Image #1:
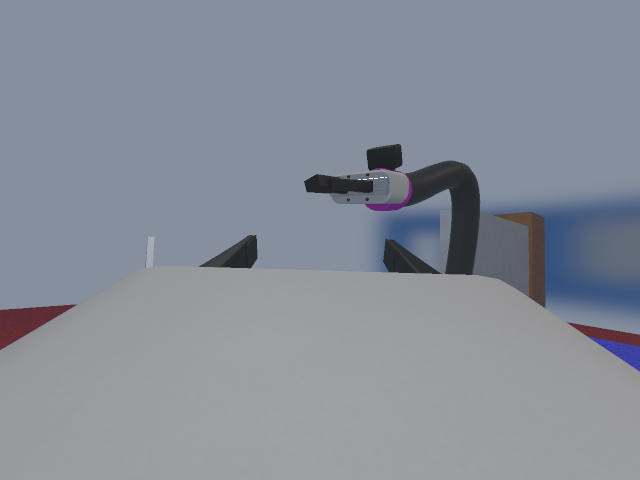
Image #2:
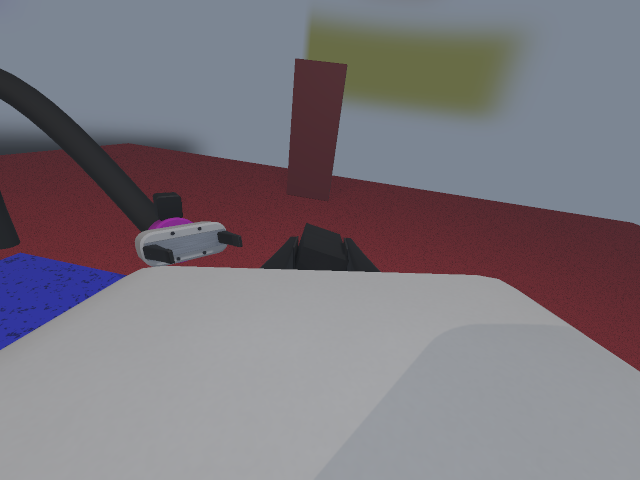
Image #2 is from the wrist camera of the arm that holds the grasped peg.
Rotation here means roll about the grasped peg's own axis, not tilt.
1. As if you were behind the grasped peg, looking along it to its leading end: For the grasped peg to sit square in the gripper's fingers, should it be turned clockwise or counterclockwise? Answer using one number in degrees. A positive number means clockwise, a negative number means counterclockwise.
-18
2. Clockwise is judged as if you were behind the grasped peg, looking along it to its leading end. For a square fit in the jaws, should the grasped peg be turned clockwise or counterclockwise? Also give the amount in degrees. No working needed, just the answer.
counterclockwise, 18°
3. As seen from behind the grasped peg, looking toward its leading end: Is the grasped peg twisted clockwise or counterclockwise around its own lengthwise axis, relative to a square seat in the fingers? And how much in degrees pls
clockwise, 18°
